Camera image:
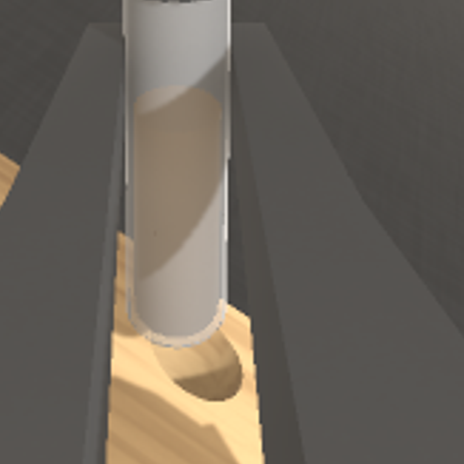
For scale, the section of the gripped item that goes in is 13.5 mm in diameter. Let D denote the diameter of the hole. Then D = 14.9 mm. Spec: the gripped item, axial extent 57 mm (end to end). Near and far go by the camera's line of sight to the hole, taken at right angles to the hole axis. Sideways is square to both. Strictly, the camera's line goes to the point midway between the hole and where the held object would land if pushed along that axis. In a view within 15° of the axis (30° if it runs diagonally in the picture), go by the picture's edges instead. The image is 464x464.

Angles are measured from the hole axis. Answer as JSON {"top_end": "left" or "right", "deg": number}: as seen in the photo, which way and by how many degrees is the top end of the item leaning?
{"top_end": "left", "deg": 26}
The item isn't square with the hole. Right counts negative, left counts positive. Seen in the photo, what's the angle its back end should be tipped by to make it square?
-26°
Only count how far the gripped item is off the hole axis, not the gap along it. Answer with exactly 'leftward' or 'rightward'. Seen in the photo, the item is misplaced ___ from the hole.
leftward
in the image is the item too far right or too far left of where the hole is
too far left
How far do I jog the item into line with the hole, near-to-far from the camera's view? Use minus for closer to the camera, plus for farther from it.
+7 mm
